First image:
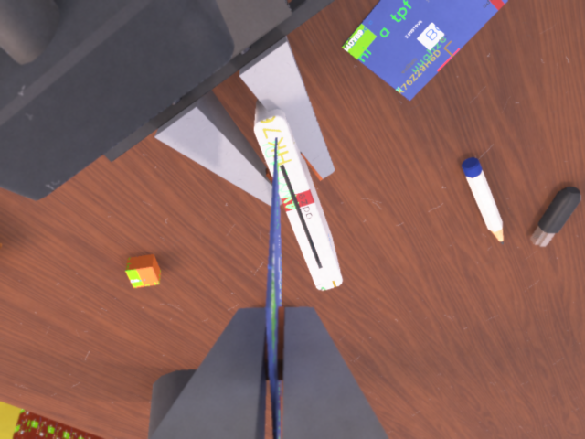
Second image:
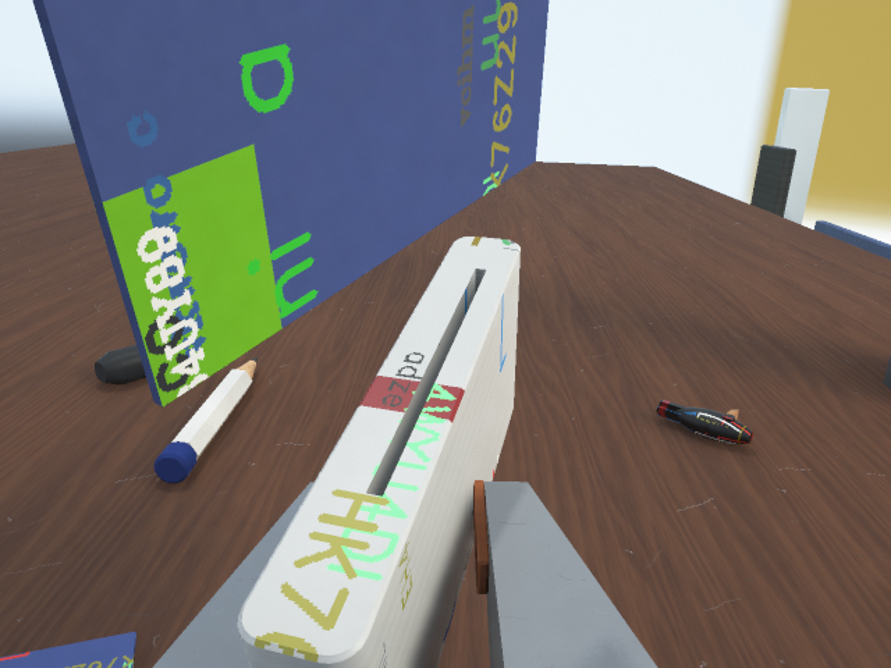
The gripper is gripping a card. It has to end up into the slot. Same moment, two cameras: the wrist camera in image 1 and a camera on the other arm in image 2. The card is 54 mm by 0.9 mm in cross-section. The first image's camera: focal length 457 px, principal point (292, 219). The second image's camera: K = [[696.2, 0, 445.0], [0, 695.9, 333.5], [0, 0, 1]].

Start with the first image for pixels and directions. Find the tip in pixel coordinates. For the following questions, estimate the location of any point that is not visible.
(278, 209)

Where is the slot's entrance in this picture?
(302, 220)

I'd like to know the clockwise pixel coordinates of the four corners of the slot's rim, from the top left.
(279, 166), (284, 164), (322, 267), (318, 268)

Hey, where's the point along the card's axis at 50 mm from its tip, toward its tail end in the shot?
(276, 298)

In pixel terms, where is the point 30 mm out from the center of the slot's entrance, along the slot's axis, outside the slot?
(307, 258)

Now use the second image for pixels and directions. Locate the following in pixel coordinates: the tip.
(399, 249)

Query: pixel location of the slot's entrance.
(439, 357)

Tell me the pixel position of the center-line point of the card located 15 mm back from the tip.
(393, 84)

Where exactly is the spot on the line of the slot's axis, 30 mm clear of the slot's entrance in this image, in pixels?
(433, 154)

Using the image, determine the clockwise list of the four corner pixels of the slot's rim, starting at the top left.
(475, 269), (486, 270), (383, 494), (366, 491)

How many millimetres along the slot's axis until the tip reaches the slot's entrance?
29.0 mm

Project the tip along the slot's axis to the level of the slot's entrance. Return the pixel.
(413, 474)

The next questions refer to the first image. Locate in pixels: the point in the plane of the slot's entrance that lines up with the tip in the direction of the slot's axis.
(277, 176)

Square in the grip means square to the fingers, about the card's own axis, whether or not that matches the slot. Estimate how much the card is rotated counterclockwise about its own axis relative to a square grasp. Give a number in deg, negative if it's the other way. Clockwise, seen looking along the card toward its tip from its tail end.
0

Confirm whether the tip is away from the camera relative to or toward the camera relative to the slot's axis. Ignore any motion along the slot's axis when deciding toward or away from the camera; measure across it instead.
Toward

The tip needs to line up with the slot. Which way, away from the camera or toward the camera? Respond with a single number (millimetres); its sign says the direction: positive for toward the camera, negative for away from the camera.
-21.9

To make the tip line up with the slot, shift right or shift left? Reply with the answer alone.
Right

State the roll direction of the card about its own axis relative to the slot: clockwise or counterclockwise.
Clockwise

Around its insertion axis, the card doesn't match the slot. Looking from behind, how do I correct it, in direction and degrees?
Counter-clockwise by 18°
